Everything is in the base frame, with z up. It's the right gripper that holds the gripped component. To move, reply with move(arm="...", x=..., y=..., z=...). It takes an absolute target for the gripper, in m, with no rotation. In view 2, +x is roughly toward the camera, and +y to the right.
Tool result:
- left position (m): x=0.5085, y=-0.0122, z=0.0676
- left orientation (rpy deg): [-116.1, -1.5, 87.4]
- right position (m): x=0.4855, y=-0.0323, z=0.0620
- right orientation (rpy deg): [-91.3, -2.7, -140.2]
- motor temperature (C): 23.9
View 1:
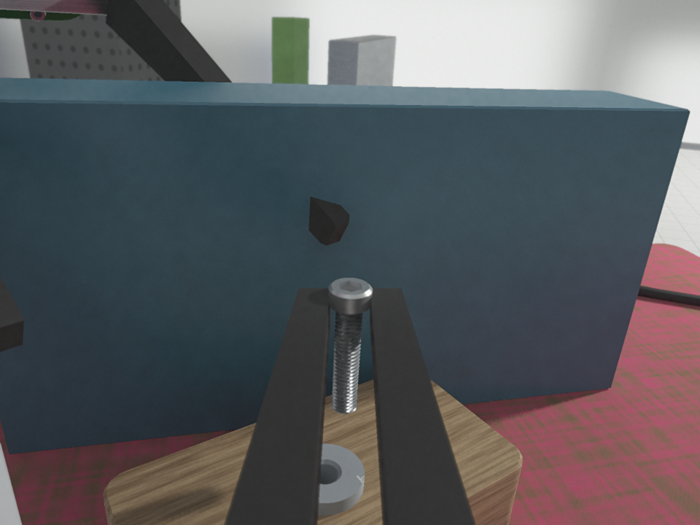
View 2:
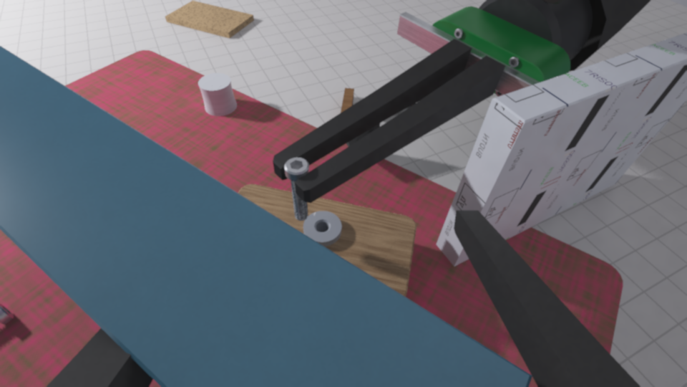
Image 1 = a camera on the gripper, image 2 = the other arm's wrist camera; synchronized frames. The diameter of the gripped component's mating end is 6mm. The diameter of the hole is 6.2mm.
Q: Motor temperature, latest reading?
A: 23.9 C

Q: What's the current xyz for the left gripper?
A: x=0.5085, y=-0.0122, z=0.0676

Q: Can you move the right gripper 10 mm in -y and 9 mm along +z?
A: move(arm="right", x=0.4855, y=-0.0423, z=0.0710)

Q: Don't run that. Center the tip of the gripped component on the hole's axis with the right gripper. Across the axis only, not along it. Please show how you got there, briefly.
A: Now at x=0.4855, y=-0.0323, z=0.0620
Move by x=-0.0027, y=0.0091, z=0.0000
x: 0.4855 - 0.0027 = 0.4828
y: -0.0323 + 0.0091 = -0.0232
z: 0.0620 + 0.0000 = 0.0620
Answer: move(arm="right", x=0.4828, y=-0.0232, z=0.0620)
